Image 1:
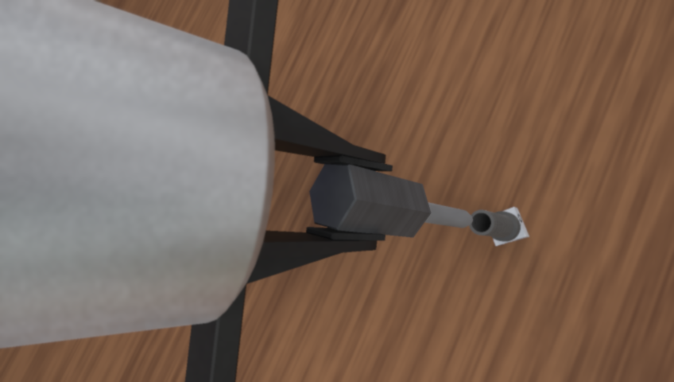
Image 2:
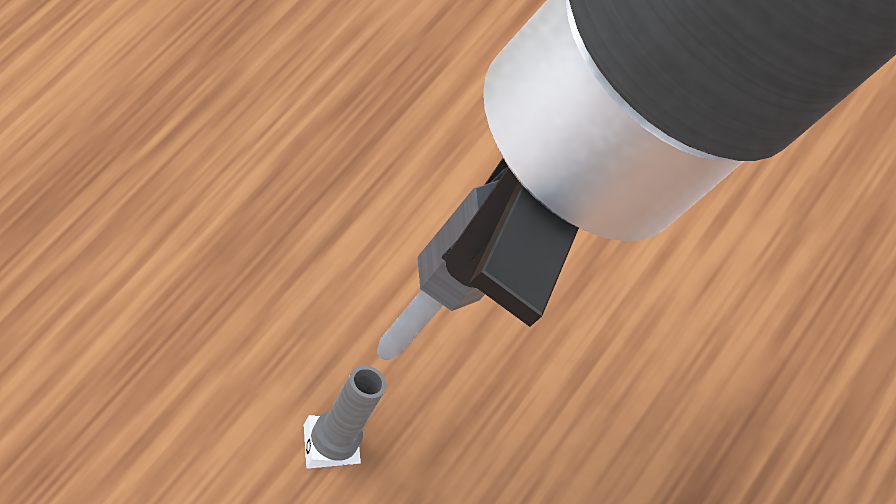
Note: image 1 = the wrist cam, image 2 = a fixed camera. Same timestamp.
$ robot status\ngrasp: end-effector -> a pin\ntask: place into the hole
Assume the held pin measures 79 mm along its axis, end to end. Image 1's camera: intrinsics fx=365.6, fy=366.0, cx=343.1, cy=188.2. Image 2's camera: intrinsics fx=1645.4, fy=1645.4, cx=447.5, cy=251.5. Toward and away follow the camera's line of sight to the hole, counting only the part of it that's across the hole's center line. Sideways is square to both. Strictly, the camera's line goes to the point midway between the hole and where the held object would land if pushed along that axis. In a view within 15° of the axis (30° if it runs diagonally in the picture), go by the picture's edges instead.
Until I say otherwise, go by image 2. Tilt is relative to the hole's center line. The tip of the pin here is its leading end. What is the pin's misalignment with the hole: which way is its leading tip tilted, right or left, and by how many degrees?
Left, 7 degrees
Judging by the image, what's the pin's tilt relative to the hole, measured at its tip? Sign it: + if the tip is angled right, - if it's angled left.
-7°
